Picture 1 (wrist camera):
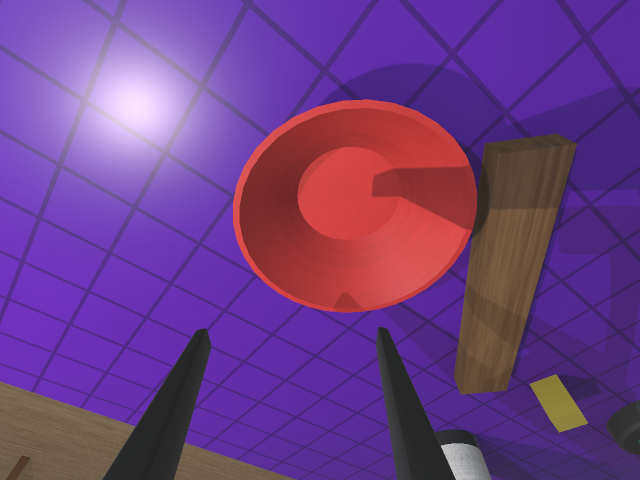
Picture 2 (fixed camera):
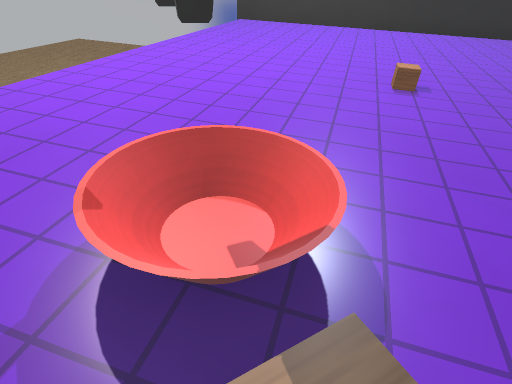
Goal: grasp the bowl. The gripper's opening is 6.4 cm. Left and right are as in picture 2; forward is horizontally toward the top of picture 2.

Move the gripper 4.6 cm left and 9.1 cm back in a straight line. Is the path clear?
Yes
